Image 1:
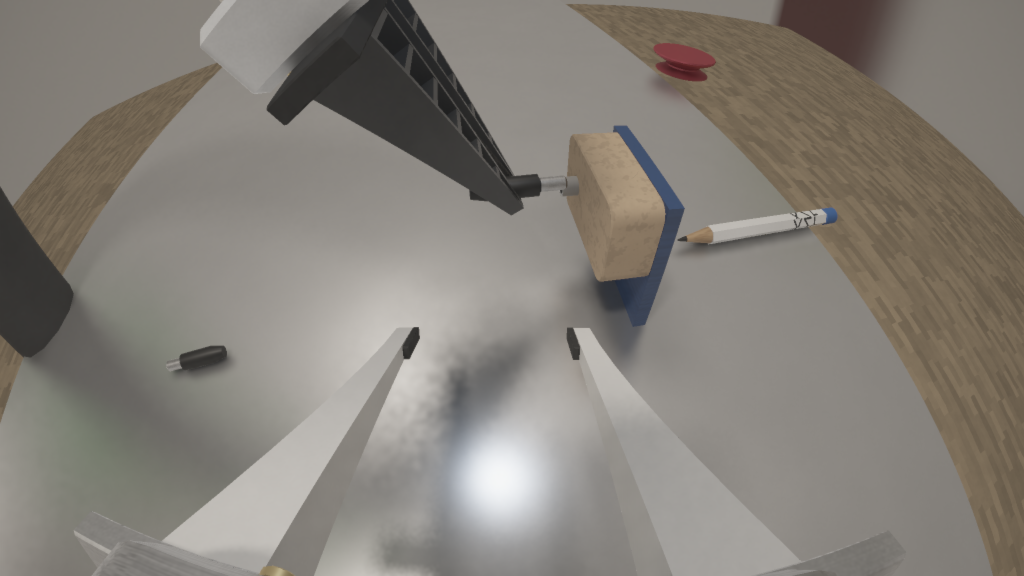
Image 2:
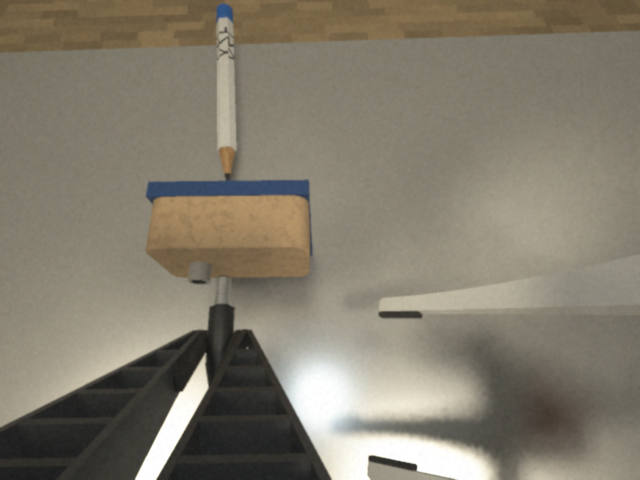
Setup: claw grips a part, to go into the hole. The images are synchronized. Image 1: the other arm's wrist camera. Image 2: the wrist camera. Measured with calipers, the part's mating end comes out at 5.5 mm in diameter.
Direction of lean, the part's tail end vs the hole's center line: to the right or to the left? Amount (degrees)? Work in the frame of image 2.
right, 1.2°
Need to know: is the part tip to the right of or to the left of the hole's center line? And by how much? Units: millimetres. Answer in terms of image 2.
right, 8.6 mm
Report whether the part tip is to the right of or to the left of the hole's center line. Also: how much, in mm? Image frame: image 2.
right, 8.6 mm
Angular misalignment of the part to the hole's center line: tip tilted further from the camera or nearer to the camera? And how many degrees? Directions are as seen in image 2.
further, 0.7°
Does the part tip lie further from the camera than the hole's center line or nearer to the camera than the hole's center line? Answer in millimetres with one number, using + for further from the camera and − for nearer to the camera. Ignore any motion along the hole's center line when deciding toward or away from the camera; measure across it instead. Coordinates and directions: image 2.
-13.6
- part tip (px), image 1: [566, 182]
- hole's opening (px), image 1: [560, 186]
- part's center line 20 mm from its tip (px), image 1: [514, 187]
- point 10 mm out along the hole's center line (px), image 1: [537, 188]
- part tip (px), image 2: [223, 276]
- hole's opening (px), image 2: [199, 281]
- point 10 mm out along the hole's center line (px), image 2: [196, 307]
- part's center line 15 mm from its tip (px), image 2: [221, 319]
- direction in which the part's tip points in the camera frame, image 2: [-0.04, -0.93, 0.38]
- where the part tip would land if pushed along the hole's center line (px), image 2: [224, 273]
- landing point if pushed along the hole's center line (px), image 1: [569, 182]
